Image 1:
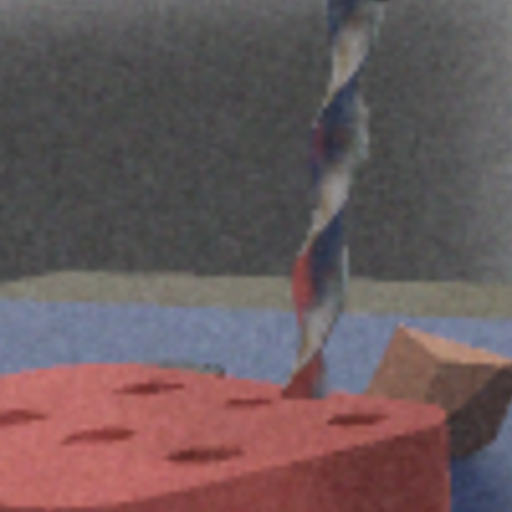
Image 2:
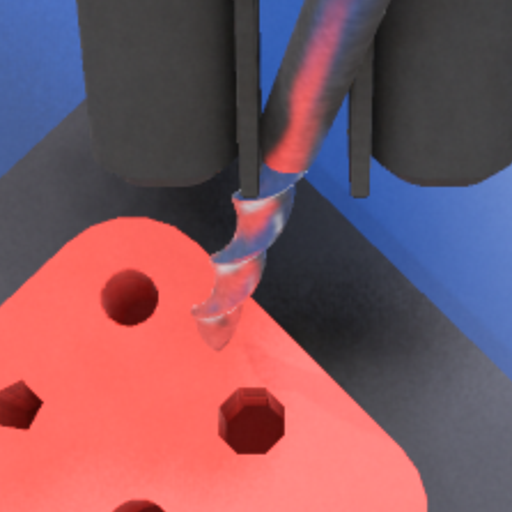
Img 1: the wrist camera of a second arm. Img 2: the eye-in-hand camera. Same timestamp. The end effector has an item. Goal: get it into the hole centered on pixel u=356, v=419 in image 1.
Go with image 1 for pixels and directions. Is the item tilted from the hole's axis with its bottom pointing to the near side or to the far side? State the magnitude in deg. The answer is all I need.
Far side, 13.1°
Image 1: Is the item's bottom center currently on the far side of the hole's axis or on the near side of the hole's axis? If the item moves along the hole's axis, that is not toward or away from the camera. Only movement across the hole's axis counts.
Near side
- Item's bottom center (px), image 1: (304, 395)
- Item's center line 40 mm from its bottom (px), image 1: (354, 14)
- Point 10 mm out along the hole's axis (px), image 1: (349, 326)
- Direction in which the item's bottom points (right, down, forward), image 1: [-0.08, 0.93, 0.37]
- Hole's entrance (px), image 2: (129, 297)
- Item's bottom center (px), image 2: (209, 329)
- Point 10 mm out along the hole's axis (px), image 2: (119, 281)
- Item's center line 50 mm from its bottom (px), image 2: (298, 114)
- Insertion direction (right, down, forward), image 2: [0.00, 0.17, 0.99]
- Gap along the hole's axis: 5 mm
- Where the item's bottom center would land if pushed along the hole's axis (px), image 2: (211, 335)
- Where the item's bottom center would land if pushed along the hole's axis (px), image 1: (307, 440)
